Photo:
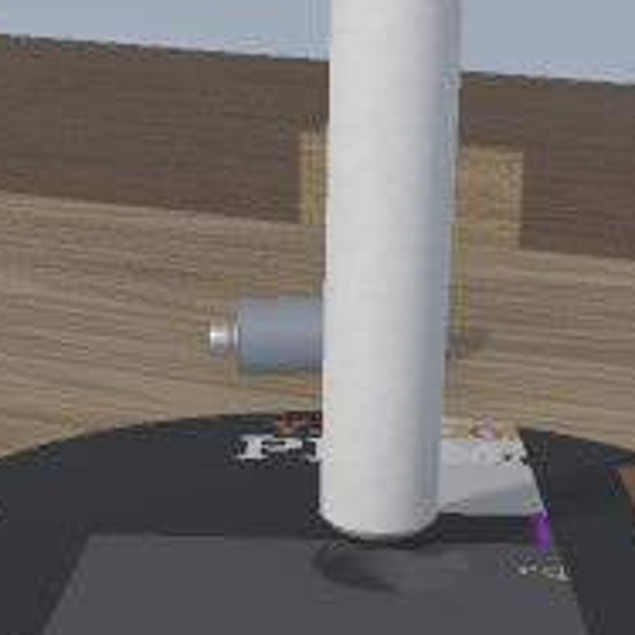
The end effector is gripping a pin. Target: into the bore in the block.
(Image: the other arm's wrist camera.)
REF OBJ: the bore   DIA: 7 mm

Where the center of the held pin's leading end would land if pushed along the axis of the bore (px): x=377, y=546
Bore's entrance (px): x=390, y=562
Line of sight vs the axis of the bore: 70 deg
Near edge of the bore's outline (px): x=390, y=588
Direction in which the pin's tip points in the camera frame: [-0.02, 0.93, 0.38]
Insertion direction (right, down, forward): [-0.02, 0.94, 0.34]
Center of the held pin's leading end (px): x=378, y=521
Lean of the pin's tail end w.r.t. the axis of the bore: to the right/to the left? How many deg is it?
0 deg
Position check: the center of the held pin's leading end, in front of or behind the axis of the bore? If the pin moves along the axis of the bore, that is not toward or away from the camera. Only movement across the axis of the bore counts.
Behind
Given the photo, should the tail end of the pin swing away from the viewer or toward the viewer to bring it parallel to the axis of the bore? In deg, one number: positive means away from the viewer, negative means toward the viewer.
2
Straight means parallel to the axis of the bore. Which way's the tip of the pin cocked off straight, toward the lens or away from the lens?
Away
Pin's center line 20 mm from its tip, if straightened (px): x=390, y=119
